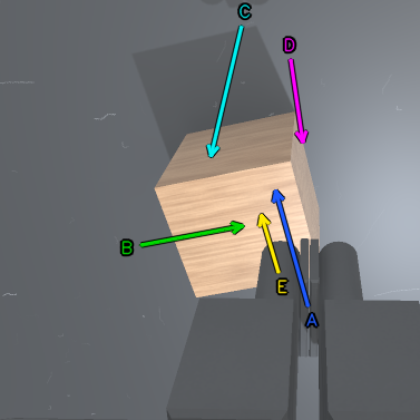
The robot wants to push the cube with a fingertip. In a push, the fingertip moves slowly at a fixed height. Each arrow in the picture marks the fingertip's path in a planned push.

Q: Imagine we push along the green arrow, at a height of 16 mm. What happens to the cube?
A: It slides, and turns counterclockwise by about 45° (seen from above).
